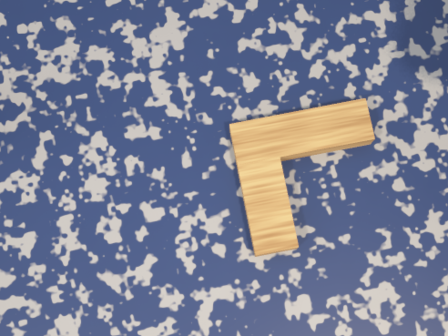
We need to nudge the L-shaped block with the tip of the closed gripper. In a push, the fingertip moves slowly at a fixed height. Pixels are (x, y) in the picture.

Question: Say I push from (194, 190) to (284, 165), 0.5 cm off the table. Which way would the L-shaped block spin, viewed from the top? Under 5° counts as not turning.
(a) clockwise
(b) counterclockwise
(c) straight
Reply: c
